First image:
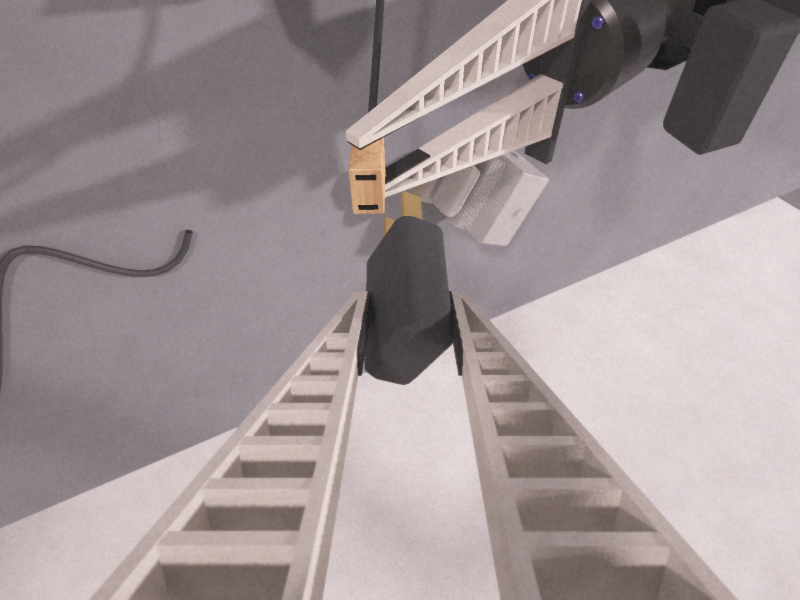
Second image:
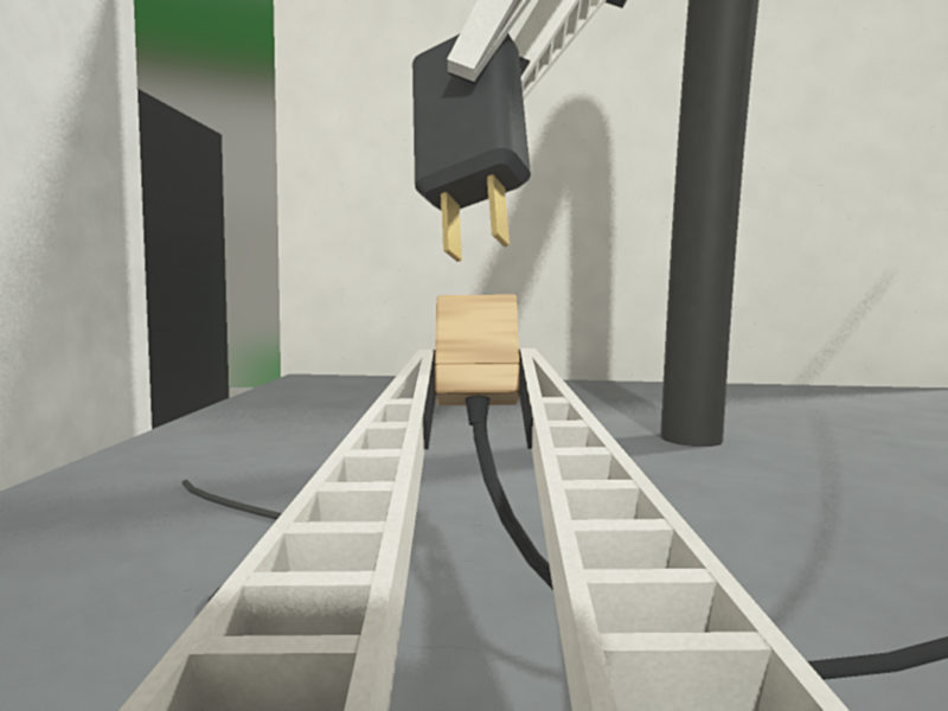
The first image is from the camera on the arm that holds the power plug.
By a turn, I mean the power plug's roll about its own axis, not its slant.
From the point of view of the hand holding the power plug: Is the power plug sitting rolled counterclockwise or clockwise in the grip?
Clockwise
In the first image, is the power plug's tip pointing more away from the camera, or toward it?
Away
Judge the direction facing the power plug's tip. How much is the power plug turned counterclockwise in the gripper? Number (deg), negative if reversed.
28
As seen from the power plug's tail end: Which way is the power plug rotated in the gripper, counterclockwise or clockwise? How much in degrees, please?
Clockwise, 28°
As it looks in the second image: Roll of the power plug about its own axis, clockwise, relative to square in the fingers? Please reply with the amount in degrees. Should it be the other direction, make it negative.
-28
